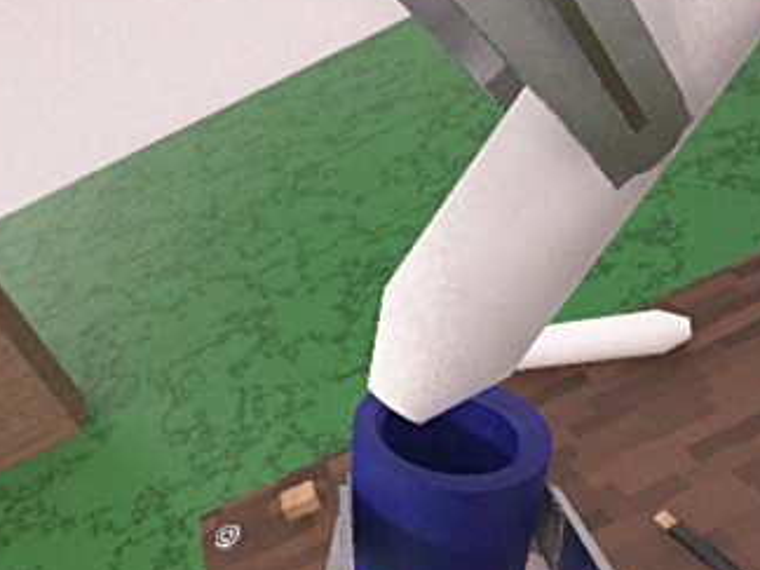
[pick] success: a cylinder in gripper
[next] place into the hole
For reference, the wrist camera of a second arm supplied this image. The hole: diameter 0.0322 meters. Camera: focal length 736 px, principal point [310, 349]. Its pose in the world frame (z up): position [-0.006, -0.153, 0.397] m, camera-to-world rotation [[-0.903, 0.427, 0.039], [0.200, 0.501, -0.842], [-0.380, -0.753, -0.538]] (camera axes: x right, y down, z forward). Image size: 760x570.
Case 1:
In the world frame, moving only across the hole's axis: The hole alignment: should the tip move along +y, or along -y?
-y

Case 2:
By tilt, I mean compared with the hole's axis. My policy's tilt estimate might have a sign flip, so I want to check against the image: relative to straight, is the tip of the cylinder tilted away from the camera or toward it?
The tip is tilted toward the camera.

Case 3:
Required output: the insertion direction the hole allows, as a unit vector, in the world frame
[0.40, 0.01, -0.92]

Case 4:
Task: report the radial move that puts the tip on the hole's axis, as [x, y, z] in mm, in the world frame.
[-15.2, -6.1, -6.8]

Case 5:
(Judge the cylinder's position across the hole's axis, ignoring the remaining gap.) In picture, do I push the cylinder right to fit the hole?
Yes

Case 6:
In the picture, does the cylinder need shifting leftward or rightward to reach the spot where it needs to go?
It needs shifting rightward.

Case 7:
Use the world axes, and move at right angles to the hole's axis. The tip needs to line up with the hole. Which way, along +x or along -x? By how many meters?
-x, 0.015 m

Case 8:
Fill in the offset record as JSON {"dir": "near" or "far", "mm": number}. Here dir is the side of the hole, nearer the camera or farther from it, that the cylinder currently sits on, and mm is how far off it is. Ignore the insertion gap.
{"dir": "near", "mm": 12}

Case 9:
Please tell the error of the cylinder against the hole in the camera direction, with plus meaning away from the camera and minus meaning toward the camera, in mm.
-12 mm
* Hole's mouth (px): [451, 425]
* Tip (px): [394, 403]
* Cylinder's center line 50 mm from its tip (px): [535, 208]
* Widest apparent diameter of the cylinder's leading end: 65 px
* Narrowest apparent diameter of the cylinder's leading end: 10 px
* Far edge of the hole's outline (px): [453, 389]
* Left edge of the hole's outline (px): [383, 417]
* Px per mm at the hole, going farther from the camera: 2.4
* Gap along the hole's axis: 0.012 m
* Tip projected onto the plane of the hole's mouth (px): [391, 449]
